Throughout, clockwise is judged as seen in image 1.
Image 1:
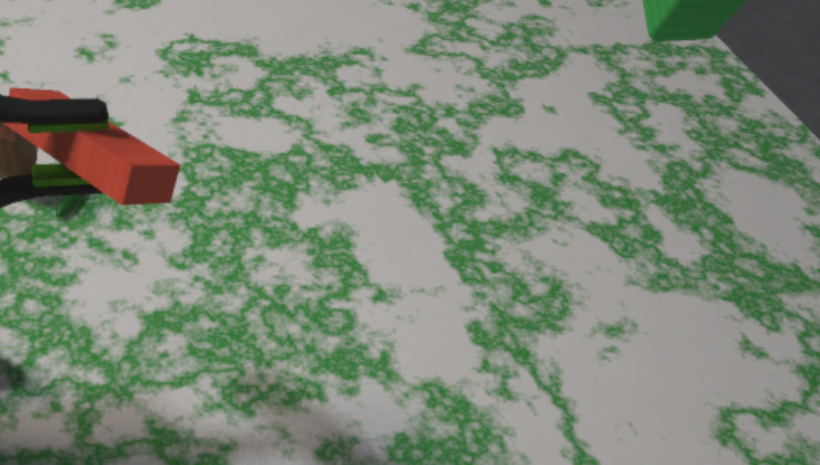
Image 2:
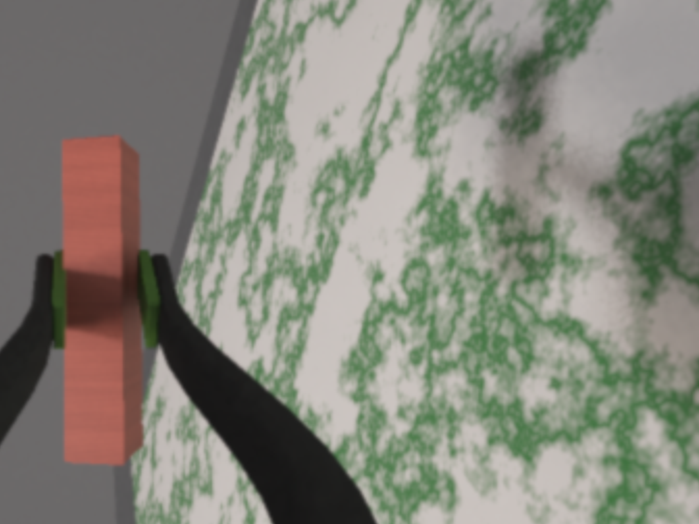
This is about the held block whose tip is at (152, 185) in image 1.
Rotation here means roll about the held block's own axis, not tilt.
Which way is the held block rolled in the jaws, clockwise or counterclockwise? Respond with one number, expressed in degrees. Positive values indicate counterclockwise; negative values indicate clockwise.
-17
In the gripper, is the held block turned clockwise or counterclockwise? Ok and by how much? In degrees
clockwise, 17°
